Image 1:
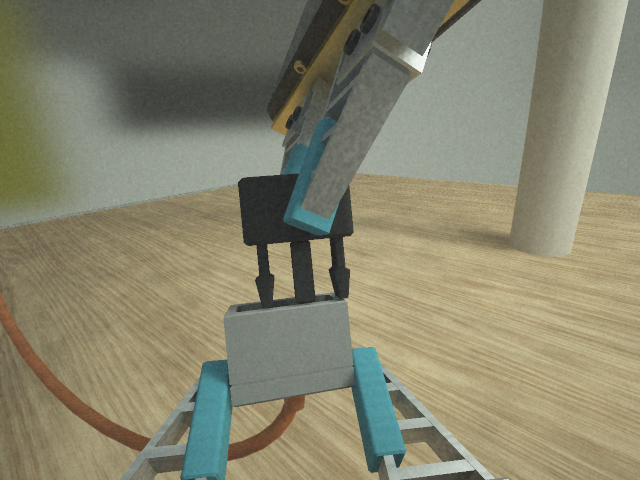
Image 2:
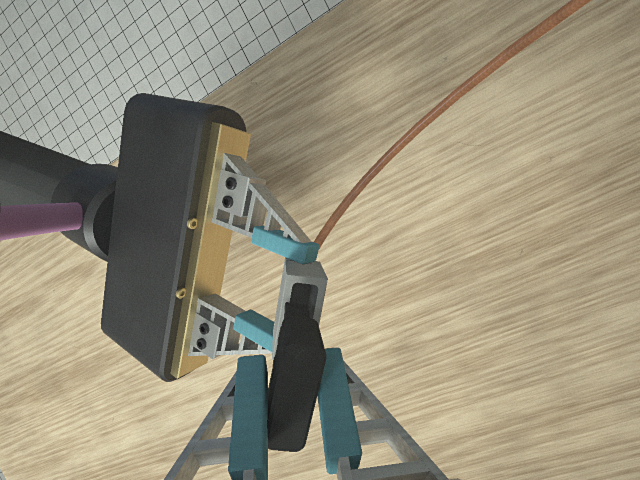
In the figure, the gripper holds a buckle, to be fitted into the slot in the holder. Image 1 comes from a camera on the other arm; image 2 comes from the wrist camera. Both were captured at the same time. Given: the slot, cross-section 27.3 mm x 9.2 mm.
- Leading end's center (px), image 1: [305, 300]
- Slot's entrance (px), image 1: [285, 302]
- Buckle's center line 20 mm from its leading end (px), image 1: [298, 229]
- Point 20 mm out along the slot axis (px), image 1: [278, 233]
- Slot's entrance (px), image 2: [299, 320]
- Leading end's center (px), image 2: [290, 334]
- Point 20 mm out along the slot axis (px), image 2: [303, 350]
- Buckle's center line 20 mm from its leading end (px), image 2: [292, 367]
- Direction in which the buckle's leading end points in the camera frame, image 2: [-0.11, -0.19, 0.98]
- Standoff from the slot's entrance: 0.5 mm
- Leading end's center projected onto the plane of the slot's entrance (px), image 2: [290, 333]
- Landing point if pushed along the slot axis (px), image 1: [305, 302]

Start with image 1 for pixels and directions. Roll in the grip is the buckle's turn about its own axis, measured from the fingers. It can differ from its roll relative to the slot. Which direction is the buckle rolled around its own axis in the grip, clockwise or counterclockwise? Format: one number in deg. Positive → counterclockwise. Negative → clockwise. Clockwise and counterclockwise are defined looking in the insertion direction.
-15

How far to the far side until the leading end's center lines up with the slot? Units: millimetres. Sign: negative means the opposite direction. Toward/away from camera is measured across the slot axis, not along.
+2.2

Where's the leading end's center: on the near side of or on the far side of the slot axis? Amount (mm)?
2.2 mm to the near side

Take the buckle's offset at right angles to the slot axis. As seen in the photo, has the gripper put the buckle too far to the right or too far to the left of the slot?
It has put it too far to the right.

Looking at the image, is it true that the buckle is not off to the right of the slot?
No

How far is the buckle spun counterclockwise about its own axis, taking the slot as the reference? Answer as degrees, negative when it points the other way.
-2

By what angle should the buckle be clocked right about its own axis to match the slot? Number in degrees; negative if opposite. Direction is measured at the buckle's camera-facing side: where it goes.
+2

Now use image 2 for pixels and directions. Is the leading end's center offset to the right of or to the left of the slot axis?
Left

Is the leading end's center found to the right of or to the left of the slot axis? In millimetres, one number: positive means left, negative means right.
+3.8
